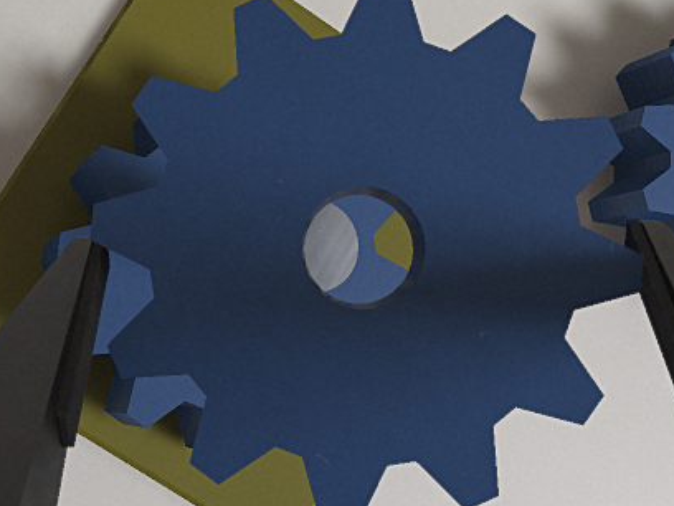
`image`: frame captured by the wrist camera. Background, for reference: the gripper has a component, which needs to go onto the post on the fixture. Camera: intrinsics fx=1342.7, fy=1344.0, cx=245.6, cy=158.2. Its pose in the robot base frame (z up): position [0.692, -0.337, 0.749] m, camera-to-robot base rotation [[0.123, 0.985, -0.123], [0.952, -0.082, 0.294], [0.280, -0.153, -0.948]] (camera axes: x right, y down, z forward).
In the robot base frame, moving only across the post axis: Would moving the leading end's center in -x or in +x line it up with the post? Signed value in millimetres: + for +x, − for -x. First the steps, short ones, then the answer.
Move down in the image ≈ -1.9 mm, along [0.99, 0.14, 0.00]
Move away from the camera ≈ 1.5 mm, along [-0.14, 0.99, 0.00]
x: -1.9 × 0.99 + 1.5 × -0.14 = -2.1 mm
So: -2.1
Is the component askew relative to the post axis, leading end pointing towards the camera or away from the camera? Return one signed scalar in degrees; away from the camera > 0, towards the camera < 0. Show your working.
If it were straight, the component would be seen about 22° from end-on
It's seen about 2° from end-on
Its tail end leans 22 - 2 = 20° towards the camera, so its leading end points away from the camera
So: 20
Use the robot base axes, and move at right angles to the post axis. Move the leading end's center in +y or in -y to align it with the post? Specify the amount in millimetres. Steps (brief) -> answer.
Move down in the image ≈ -1.9 mm, along [0.99, 0.14, 0.00]
Move away from the camera ≈ 1.5 mm, along [-0.14, 0.99, 0.00]
y: -1.9 × 0.14 + 1.5 × 0.99 = 1.2 mm
So: 1.2 mm +y
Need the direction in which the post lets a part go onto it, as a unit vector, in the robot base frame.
[0.00, 0.00, -1.00]
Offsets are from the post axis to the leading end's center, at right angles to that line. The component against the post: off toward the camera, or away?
toward the camera
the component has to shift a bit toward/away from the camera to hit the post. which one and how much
away, 1.5 mm
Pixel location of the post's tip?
[314, 245]
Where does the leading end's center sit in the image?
[358, 249]
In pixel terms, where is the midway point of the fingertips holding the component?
[364, 241]
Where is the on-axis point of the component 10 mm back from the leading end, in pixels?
[360, 248]
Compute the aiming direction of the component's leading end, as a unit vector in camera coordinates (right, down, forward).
[0.05, 0.08, 1.00]
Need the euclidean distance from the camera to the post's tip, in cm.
18.4 cm
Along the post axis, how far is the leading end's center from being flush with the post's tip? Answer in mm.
19.0 mm
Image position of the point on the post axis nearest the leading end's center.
[365, 231]
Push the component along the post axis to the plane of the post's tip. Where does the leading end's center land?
[308, 261]
